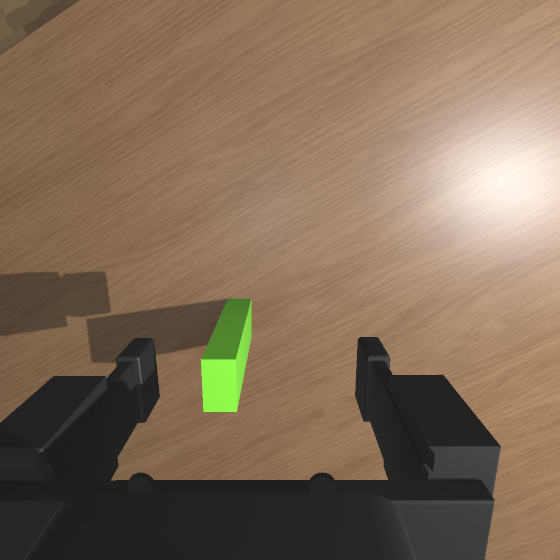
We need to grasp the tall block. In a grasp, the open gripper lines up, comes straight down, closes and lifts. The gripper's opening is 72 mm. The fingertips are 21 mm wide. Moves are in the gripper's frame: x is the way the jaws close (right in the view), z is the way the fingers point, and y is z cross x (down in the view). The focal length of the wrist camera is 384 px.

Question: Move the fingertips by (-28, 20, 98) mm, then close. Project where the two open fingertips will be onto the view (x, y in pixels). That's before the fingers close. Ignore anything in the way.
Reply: (165, 321) and (280, 321)

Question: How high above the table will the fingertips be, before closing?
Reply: 60 mm

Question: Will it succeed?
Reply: Yes.

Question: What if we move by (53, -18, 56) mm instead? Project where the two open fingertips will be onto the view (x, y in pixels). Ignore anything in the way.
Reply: (297, 280) and (445, 279)
